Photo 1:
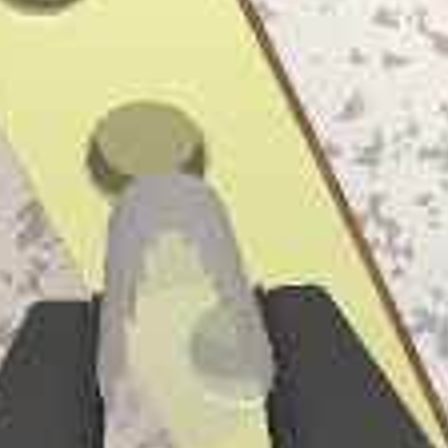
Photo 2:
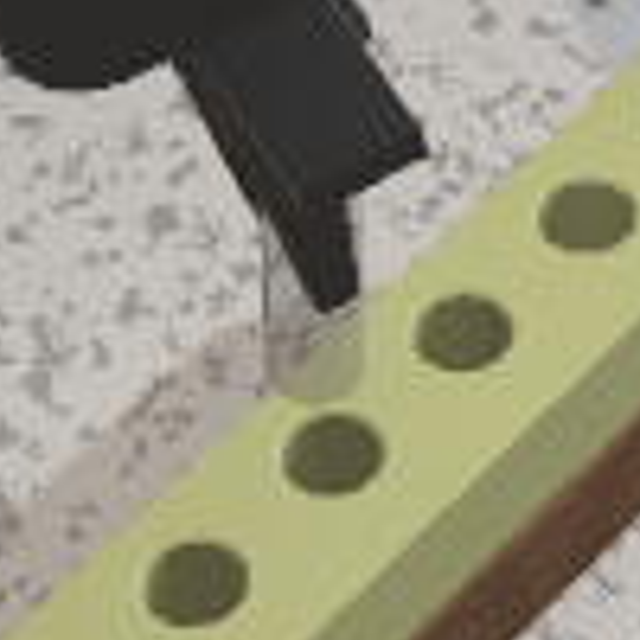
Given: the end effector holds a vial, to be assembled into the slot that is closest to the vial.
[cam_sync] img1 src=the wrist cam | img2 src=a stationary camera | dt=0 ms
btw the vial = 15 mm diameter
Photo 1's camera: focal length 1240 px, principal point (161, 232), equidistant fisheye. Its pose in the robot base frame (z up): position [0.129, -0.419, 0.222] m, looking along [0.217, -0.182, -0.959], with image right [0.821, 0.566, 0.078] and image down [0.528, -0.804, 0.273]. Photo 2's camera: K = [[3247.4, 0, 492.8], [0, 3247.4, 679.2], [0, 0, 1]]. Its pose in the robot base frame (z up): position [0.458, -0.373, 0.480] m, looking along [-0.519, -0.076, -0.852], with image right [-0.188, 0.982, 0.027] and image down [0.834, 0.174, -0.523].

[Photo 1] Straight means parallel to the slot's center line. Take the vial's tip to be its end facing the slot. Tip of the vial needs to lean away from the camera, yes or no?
No
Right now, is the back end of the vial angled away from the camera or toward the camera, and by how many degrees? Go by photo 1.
Toward the camera, 3.5 degrees
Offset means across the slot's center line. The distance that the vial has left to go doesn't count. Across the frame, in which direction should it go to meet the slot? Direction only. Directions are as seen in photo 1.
left
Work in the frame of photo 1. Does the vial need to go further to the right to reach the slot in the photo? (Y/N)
N
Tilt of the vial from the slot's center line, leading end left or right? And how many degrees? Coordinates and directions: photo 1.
left, 1.0 deg
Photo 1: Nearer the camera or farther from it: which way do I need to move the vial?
Nearer the camera.
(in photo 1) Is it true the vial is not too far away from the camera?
No
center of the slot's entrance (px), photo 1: (146, 163)
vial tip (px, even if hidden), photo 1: (168, 227)
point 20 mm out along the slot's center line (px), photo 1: (146, 203)
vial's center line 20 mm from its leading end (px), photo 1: (173, 273)
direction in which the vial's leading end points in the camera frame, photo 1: [-0.02, -0.25, 0.97]
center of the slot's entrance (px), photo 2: (330, 452)
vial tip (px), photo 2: (314, 371)
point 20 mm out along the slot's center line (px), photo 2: (321, 373)
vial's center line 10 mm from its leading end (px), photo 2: (313, 328)
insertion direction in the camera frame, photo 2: [0.03, 0.57, 0.82]
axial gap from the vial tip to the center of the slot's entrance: 24.3 mm
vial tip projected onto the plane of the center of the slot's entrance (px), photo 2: (326, 468)
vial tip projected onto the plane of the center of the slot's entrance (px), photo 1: (166, 176)
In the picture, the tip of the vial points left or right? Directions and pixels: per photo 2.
left
